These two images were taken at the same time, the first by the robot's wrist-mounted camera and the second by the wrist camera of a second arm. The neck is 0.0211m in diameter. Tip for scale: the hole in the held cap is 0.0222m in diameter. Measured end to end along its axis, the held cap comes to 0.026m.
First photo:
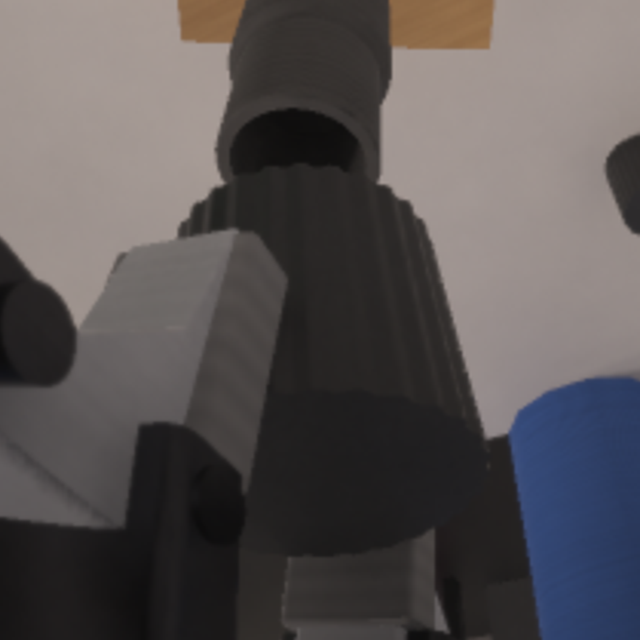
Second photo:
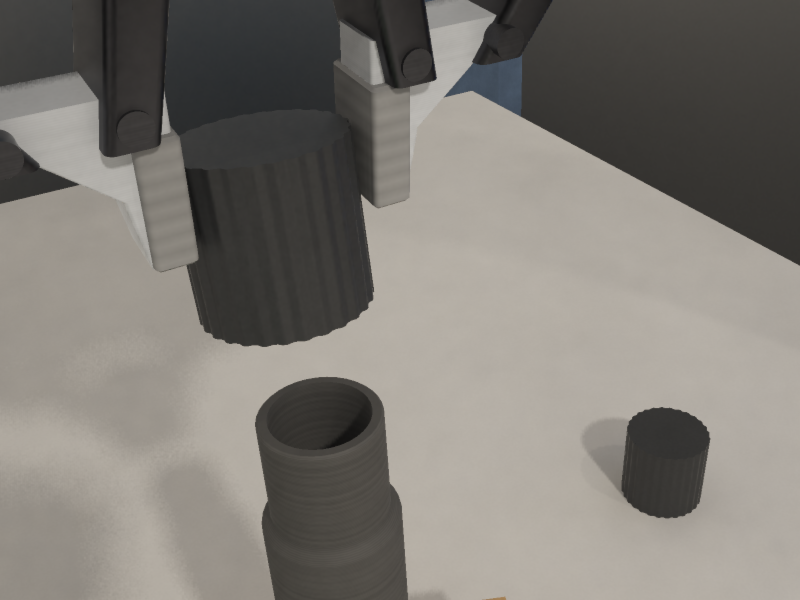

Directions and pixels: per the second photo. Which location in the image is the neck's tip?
(319, 414)
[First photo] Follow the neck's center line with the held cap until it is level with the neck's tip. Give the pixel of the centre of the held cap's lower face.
(314, 147)
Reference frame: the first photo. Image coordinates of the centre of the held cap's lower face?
(303, 268)
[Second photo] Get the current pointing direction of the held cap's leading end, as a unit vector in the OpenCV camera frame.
[0.11, 0.89, 0.45]
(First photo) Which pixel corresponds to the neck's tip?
(297, 164)
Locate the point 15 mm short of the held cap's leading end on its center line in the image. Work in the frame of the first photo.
(311, 381)
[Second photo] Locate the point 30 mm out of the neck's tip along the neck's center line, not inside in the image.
(299, 253)
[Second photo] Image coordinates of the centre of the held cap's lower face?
(287, 302)
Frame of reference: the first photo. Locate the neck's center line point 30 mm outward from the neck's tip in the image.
(276, 356)
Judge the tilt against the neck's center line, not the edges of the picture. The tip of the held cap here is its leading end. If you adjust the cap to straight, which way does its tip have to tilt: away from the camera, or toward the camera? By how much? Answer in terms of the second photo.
Away from the camera, 6 degrees
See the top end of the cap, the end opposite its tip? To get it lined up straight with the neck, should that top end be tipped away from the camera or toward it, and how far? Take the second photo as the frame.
Toward the camera, 6 degrees.
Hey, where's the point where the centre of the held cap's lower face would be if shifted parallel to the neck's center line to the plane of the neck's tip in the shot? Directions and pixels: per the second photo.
(301, 408)
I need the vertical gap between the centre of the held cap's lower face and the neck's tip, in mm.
20.5
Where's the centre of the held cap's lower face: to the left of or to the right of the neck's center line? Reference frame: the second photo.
left
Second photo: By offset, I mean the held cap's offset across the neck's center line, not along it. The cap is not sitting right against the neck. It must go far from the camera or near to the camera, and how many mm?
Near to the camera, by 2.3 mm.
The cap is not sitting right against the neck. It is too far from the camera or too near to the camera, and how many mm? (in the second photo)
Too far from the camera, by 2.3 mm.
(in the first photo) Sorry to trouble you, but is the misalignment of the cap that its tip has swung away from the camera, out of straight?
Yes
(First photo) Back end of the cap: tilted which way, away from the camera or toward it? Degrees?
Toward the camera, 3°
